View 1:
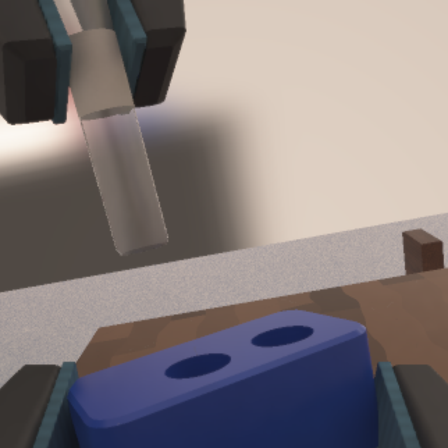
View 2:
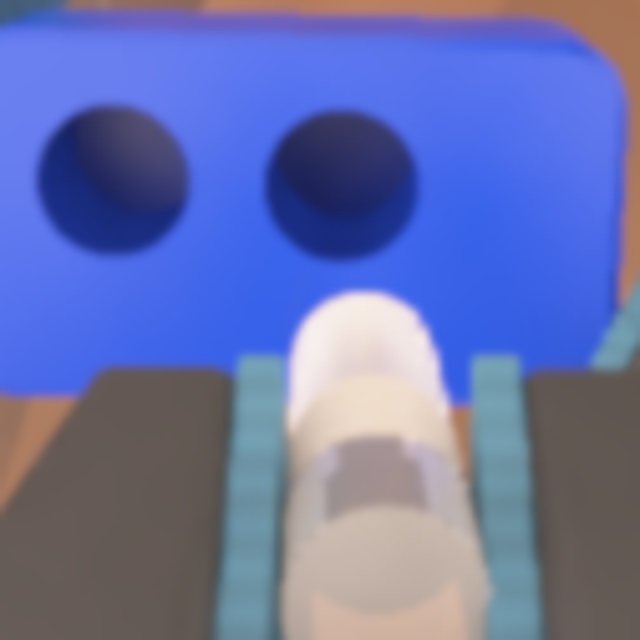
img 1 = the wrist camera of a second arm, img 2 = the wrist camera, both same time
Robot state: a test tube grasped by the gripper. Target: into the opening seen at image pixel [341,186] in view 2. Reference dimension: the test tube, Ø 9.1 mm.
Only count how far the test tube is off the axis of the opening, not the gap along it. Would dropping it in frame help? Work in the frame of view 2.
No
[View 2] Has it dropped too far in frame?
Yes
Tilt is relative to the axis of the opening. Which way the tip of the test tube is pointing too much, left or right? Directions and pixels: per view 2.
It points too much to the left.
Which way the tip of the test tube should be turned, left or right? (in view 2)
It should be turned to the right.
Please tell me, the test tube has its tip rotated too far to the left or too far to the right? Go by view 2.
Too far to the left.
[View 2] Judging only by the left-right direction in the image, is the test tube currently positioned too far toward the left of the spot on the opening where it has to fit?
No
